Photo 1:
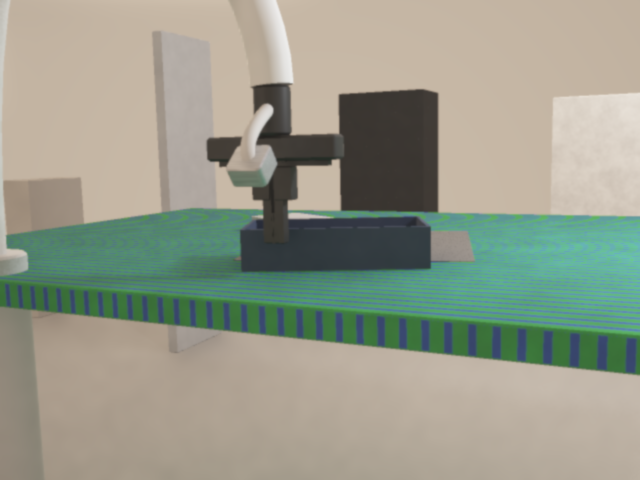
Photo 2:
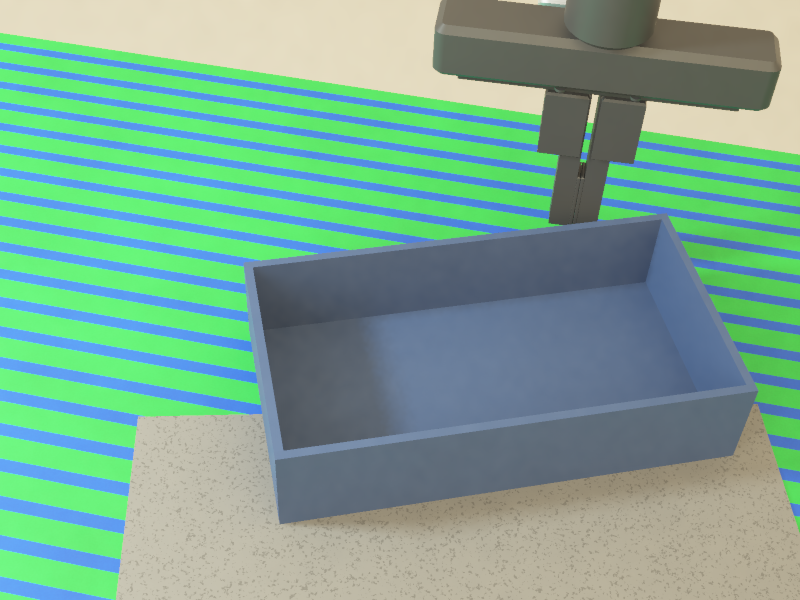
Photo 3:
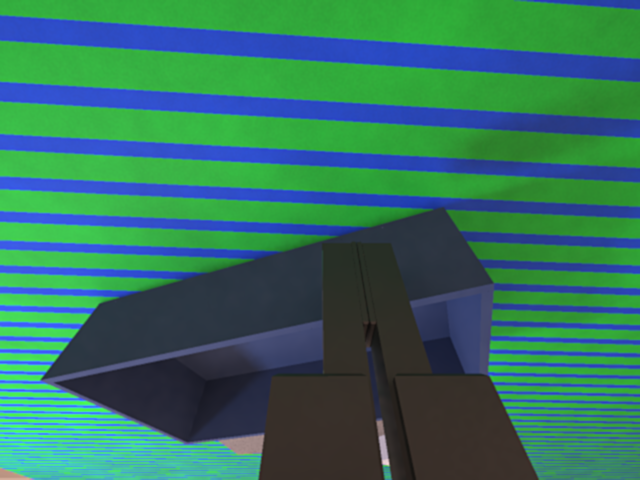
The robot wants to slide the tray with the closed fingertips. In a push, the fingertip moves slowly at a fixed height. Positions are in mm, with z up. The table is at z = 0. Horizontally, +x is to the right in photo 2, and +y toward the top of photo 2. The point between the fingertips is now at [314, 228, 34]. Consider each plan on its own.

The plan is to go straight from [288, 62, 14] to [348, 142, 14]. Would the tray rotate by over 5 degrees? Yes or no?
Yes

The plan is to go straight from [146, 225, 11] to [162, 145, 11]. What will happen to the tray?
It slides, and turns counterclockwise by about 15° (seen from above).

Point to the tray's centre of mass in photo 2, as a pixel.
[484, 369]
